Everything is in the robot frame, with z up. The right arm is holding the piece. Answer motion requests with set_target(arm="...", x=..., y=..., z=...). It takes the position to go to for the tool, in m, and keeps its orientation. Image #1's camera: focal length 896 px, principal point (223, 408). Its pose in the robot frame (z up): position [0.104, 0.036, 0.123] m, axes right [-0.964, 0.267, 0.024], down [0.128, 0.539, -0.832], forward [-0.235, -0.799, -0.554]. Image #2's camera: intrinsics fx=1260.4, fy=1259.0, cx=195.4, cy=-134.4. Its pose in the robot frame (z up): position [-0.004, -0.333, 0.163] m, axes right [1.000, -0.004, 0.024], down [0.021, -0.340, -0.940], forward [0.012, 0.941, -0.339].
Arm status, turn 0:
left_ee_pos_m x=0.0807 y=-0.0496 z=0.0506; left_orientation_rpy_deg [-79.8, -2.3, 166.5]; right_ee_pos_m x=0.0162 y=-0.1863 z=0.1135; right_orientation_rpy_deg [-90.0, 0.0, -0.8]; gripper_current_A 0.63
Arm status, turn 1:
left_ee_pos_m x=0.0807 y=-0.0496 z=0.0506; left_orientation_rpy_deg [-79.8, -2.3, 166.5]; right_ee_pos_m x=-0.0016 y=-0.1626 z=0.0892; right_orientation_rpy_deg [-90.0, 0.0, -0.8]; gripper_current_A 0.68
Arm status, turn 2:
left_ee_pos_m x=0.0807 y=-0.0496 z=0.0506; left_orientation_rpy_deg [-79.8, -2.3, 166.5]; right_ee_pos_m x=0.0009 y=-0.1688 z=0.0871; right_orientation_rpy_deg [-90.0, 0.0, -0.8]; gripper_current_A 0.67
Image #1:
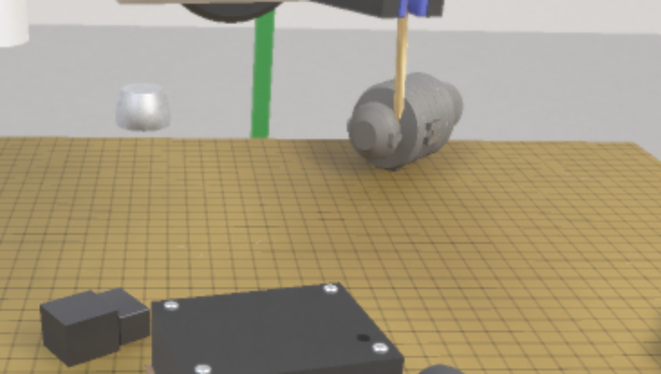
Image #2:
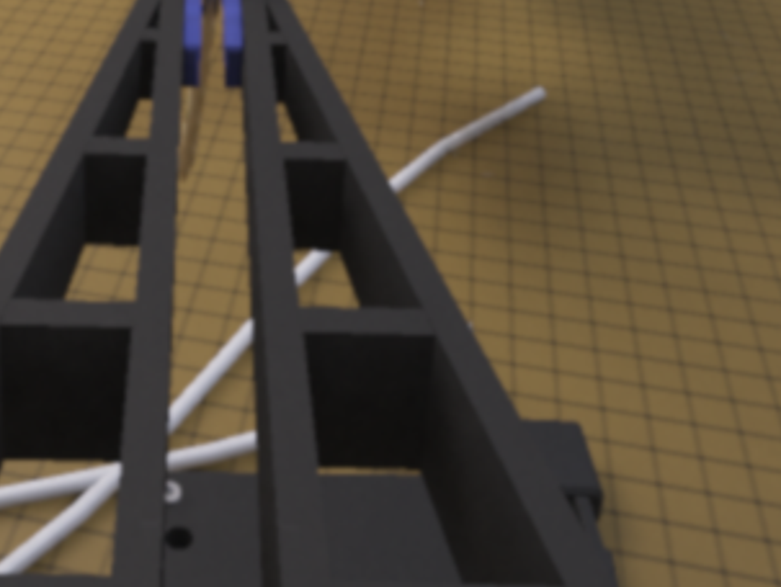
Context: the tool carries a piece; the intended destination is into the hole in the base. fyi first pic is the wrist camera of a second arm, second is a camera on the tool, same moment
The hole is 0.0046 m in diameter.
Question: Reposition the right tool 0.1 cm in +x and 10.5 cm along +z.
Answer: set_target(arm="right", x=0.0019, y=-0.1688, z=0.1921)
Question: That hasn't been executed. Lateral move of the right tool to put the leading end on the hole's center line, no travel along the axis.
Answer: set_target(arm="right", x=0.0015, y=-0.1718, z=0.0871)
